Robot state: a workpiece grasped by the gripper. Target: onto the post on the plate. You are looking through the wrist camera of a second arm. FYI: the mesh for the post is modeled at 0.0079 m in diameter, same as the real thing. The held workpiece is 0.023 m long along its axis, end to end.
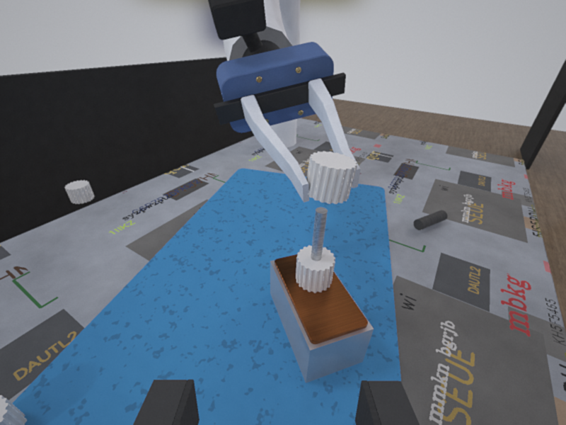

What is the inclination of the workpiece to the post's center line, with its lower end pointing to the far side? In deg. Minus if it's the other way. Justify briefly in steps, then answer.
If it were straight, the workpiece would be seen about 61° from end-on
It's seen about 64° from end-on
Its upper end leans 64 - 61 = 3° to the far side, so its lower end points to the near side
=> -3

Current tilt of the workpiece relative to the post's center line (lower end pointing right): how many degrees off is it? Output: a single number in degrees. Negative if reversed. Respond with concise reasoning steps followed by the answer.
Lower end at [326, 192]
20 mm back along its center line: [332, 163]
If it were straight, that would be at [329, 163]
The difference has a component of 2.9 px right
At about 1.66 px/mm, that's 2.9 / 1.66 = 1.7 mm
Its upper end leans asin(1.7 / 20) = 5° that way, so its lower end points left
=> -5

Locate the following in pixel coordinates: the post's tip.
[321, 210]

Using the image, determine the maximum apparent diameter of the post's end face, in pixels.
12 px

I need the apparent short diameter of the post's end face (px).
6 px

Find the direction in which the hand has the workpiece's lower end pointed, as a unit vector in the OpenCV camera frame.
[-0.11, 0.84, 0.53]

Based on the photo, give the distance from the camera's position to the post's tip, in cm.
18.8 cm

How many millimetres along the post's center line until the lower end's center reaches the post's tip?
12.9 mm

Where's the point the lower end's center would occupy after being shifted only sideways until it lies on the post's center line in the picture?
[323, 193]

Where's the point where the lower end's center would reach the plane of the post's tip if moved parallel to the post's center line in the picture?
[324, 209]

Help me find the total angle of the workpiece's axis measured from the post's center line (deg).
5°
